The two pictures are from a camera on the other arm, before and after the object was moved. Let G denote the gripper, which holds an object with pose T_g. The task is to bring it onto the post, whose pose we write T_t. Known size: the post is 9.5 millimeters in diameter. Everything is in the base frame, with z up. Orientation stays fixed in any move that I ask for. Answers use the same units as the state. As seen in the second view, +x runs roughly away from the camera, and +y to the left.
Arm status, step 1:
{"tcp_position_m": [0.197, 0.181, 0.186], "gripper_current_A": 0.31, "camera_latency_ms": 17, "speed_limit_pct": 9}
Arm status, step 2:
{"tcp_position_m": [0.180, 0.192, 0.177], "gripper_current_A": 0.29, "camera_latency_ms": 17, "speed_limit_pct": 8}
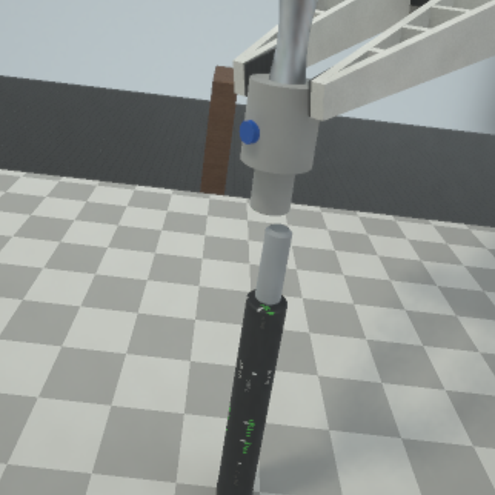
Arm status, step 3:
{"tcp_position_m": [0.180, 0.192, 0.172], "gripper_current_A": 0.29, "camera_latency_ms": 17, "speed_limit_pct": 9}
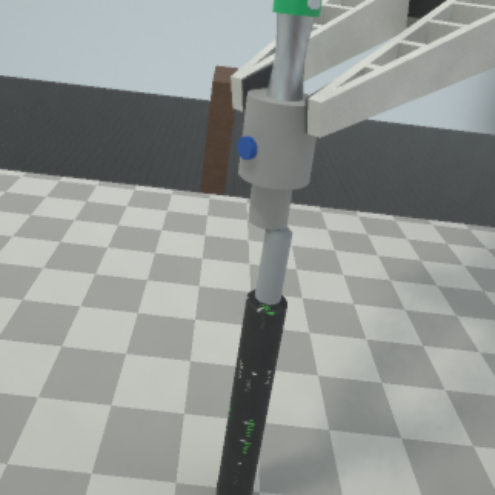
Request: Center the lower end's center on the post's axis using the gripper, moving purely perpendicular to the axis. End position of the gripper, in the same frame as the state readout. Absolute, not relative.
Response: [0.176, 0.188, 0.172]

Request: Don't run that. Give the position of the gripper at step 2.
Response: [0.180, 0.192, 0.177]
